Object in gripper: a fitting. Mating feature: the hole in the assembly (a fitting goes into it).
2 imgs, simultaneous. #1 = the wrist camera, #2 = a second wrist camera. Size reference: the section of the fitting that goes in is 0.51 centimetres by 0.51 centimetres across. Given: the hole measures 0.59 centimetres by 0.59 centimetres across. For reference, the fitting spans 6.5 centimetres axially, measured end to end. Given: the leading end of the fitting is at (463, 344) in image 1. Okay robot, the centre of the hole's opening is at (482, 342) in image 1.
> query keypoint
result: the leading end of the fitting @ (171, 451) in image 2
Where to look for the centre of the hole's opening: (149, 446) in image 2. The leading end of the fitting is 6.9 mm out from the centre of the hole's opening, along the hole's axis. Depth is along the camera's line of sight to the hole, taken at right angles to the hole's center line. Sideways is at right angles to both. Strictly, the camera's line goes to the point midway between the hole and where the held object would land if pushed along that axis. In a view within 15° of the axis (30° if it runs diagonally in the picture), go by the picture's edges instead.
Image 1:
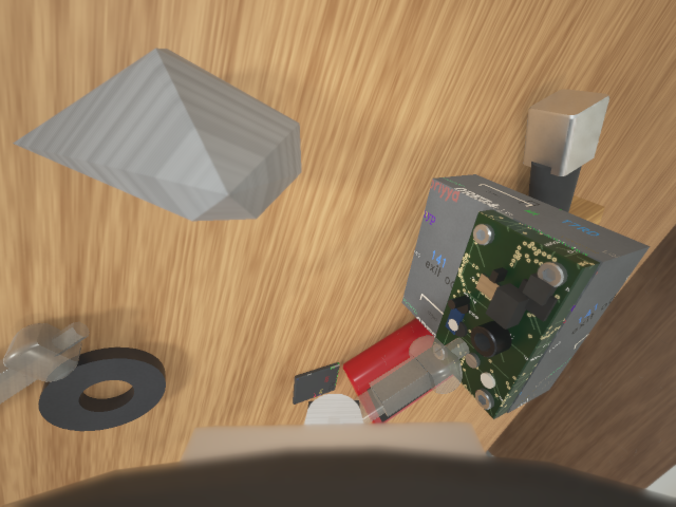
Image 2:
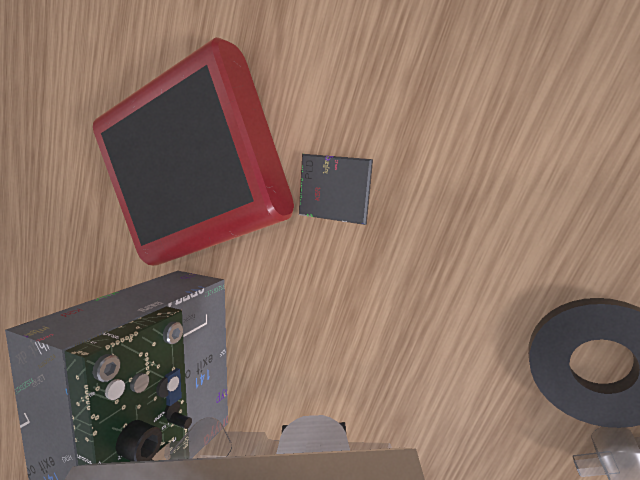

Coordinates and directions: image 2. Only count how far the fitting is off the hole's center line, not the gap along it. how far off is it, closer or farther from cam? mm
farther, 1.0 mm
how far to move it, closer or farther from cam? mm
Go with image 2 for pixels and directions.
closer, 1.0 mm
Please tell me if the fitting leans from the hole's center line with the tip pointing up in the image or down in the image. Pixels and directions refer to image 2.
Down
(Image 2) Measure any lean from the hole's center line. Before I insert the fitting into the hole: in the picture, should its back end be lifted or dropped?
Dropped
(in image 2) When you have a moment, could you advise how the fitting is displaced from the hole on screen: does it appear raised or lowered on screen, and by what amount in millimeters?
Raised, 1.1 mm
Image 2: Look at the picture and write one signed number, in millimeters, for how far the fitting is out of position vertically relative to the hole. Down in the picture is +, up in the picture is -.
-1.1 mm
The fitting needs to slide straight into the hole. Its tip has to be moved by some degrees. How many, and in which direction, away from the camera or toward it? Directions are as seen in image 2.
15 degrees, toward the camera.
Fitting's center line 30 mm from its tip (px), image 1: (384, 395)
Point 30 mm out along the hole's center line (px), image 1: (407, 372)
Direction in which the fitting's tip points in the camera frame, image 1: [0.87, -0.44, 0.22]
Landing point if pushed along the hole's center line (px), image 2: (153, 443)
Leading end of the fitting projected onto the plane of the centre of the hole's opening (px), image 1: (478, 338)
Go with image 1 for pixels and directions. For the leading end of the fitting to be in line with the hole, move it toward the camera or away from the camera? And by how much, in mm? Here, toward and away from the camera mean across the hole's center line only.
Toward, 0.6 mm
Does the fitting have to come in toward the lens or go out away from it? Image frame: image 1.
in
